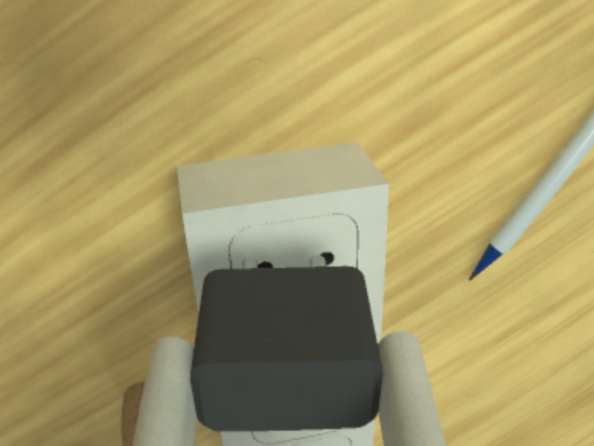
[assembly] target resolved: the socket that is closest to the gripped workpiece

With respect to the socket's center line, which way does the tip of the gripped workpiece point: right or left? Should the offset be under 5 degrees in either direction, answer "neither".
Right
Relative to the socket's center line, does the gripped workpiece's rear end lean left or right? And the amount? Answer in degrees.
Left, 10 degrees
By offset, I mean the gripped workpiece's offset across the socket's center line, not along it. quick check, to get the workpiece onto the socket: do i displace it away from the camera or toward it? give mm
away from the camera, 9 mm
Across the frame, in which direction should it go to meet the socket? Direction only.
right
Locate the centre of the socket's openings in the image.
[295, 263]
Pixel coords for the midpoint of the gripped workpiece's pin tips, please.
[283, 261]
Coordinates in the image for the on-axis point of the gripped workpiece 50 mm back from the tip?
[286, 393]
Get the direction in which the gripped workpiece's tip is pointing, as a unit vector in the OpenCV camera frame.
[-0.02, -0.51, 0.86]
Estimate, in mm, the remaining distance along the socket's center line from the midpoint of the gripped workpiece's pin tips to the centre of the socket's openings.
9 mm
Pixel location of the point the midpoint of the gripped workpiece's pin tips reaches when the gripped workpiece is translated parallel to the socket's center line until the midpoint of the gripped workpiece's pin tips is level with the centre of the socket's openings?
[277, 244]
